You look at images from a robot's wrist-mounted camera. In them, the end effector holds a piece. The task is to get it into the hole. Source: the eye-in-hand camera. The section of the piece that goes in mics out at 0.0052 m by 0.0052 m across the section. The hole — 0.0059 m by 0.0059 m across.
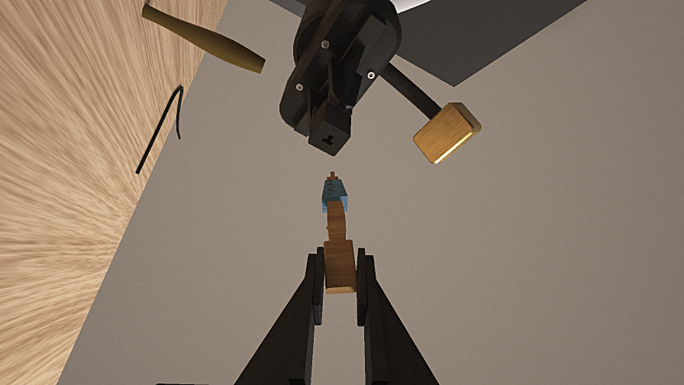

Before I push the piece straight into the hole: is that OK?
No. Swing the piece's tail end 7 deg left and 3 deg closer to the camera, pivoting on its tip. Roll it 32 deg clockwise, as seen from its tail end. Move the piece 0.0033 m left and 0.0012 m farther from the camera. Then slide it straight in.
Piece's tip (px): (332, 175)
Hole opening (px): (329, 139)
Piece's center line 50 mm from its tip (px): (340, 274)
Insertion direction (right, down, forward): [0.04, -0.71, 0.71]
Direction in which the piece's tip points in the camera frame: [-0.07, -0.75, 0.65]
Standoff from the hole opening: 0.0290 m
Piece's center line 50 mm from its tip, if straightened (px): (324, 270)
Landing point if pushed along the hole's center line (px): (335, 138)
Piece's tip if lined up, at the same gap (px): (325, 176)
